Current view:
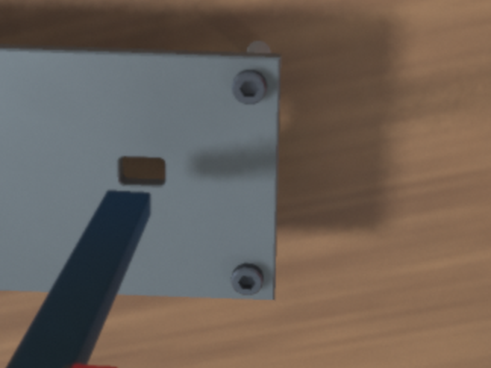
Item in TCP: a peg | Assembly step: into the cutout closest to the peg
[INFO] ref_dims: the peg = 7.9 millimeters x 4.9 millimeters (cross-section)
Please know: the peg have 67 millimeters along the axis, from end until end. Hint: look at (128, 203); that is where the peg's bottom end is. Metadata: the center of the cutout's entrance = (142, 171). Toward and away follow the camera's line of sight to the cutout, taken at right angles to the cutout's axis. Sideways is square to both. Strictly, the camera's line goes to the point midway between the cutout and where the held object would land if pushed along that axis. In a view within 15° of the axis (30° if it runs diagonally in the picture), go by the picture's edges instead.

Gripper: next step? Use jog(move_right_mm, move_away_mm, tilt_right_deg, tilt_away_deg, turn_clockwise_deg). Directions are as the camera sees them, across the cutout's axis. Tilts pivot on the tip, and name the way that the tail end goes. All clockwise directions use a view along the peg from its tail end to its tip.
jog(-0.4, -0.3, 0, -1, -1)
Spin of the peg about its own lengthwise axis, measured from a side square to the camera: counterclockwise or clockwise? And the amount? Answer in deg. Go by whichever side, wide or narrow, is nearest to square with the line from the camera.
counterclockwise, 24°
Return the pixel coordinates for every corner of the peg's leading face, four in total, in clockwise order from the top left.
(105, 189), (150, 192), (151, 216), (106, 214)
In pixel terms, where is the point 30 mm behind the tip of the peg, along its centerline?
(72, 315)
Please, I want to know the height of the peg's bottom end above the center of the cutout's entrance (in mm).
11 mm
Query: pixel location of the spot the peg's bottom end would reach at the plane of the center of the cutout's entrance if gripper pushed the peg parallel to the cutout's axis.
(143, 173)
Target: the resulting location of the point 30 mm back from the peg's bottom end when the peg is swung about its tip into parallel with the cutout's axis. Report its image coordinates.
(72, 313)
